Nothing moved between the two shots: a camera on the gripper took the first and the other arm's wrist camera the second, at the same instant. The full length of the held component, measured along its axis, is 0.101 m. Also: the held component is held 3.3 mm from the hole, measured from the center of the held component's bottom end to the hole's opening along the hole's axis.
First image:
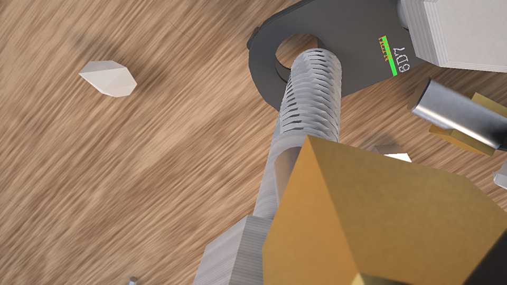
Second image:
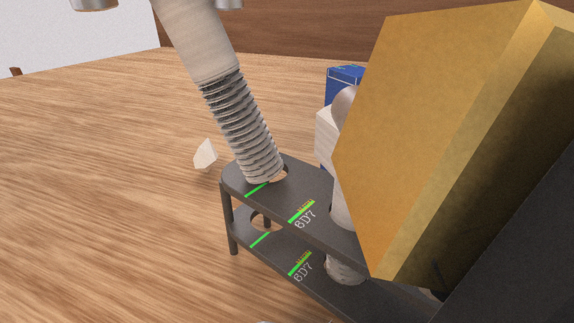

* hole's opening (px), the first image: (301, 61)
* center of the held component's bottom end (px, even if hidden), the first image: (316, 70)
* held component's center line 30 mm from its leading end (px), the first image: (309, 116)
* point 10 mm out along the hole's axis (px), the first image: (303, 66)
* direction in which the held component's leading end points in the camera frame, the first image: [0.22, -0.67, 0.71]
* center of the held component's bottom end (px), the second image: (265, 171)
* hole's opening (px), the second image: (267, 170)
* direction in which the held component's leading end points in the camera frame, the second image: [0.35, 0.81, 0.47]
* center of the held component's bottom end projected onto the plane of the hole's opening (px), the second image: (265, 177)
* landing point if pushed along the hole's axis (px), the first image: (315, 68)

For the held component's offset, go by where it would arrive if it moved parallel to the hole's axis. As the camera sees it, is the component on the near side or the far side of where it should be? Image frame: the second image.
the near side

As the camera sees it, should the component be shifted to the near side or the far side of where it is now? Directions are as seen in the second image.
the far side

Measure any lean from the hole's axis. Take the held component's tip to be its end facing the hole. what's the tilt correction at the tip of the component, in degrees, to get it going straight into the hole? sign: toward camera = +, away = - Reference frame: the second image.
-3°

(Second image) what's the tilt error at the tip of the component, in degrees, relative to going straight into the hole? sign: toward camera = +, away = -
+3°
